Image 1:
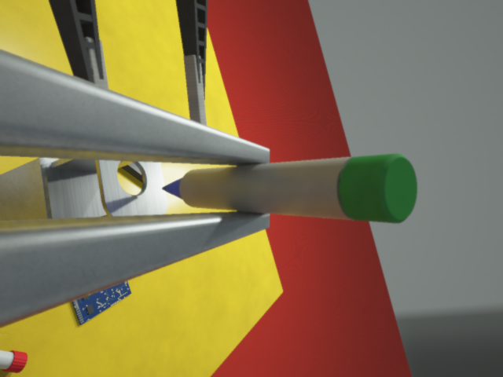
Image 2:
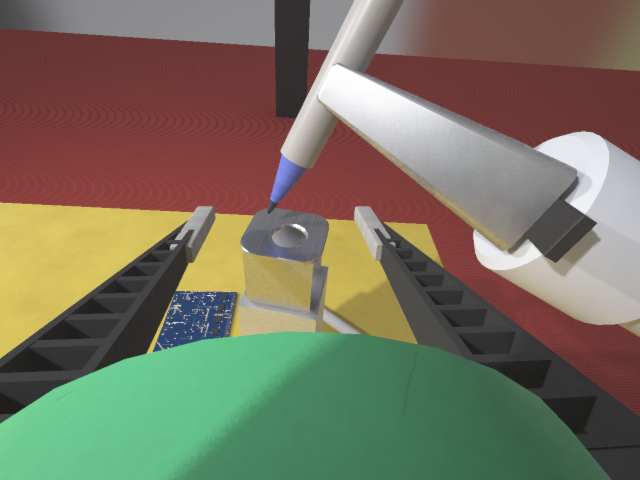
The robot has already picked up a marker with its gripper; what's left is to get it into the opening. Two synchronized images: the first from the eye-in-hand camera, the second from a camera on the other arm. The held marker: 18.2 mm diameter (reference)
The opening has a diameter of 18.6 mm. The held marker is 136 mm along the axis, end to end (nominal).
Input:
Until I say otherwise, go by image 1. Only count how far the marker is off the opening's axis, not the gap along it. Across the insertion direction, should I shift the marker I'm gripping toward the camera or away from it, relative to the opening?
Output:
I should shift it toward the camera.

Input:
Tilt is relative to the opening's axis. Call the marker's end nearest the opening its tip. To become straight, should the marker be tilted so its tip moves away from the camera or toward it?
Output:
It should be tilted so its tip moves toward the camera.

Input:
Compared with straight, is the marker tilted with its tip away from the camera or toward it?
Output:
It's tilted with its tip away from the camera.

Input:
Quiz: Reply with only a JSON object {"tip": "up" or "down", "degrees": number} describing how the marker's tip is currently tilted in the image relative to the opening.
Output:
{"tip": "up", "degrees": 6.6}

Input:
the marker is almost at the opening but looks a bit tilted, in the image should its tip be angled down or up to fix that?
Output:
its tip should be angled down.

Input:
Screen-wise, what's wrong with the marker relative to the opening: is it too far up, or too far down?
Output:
It's too far down on the screen.
